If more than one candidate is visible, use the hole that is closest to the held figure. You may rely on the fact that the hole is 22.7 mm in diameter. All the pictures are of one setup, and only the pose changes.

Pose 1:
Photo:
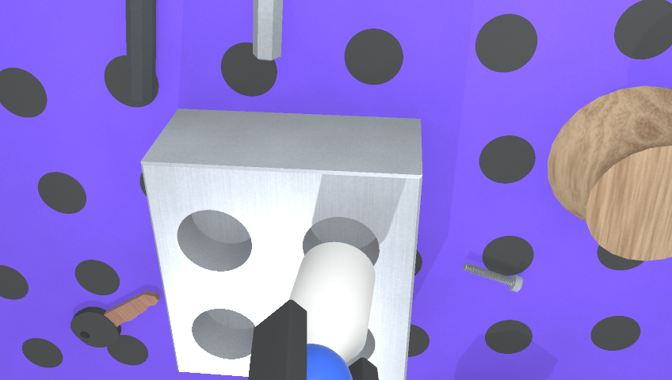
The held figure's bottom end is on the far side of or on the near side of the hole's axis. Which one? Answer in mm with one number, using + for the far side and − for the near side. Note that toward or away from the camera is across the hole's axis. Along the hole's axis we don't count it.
2.3

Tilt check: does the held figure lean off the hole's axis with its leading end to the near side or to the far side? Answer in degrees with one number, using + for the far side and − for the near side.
3.1
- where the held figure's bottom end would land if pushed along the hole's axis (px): [340, 255]
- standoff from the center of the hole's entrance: 8.5 mm

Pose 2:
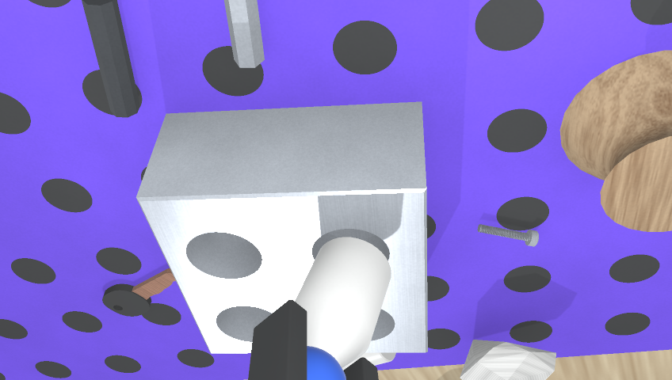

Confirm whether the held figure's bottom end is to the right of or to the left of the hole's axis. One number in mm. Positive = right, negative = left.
1.1

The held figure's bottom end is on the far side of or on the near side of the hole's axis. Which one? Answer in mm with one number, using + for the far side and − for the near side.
-2.6

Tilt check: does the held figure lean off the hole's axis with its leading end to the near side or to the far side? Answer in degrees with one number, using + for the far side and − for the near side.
12.9
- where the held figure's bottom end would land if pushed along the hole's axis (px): [354, 248]
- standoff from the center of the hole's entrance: 6.6 mm

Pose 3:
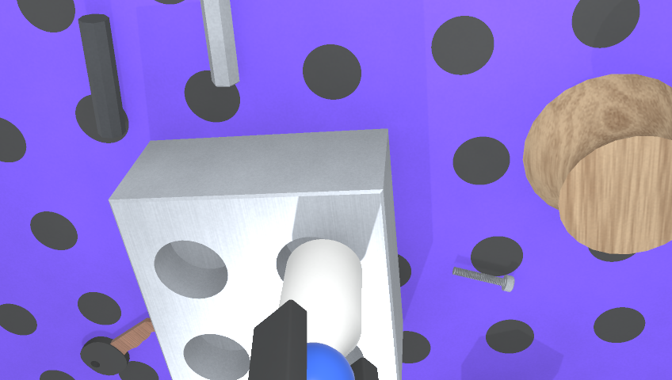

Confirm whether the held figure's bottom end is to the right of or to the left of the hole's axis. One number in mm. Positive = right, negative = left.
2.9

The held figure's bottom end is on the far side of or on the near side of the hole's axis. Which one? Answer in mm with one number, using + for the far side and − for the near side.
-3.9

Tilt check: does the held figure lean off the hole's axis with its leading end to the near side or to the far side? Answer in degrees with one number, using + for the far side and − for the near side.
4.6
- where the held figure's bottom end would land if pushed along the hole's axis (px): [326, 259]
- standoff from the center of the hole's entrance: 4.7 mm

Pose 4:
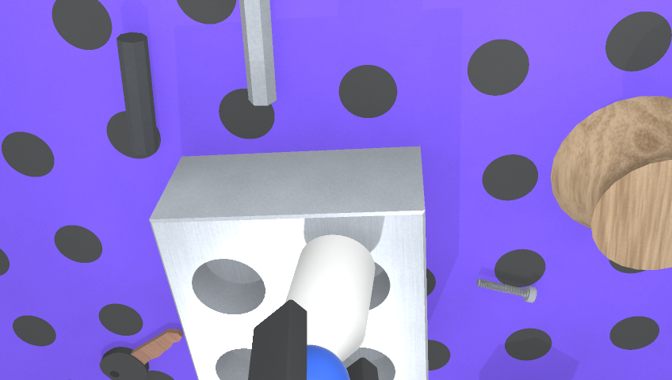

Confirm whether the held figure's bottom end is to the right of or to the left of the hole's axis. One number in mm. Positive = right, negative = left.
-4.9

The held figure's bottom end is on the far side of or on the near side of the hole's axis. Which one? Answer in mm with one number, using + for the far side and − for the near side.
-11.9

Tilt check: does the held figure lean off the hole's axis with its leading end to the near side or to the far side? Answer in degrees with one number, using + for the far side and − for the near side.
0.6
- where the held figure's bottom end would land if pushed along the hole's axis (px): [338, 252]
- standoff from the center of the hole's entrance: 5.3 mm
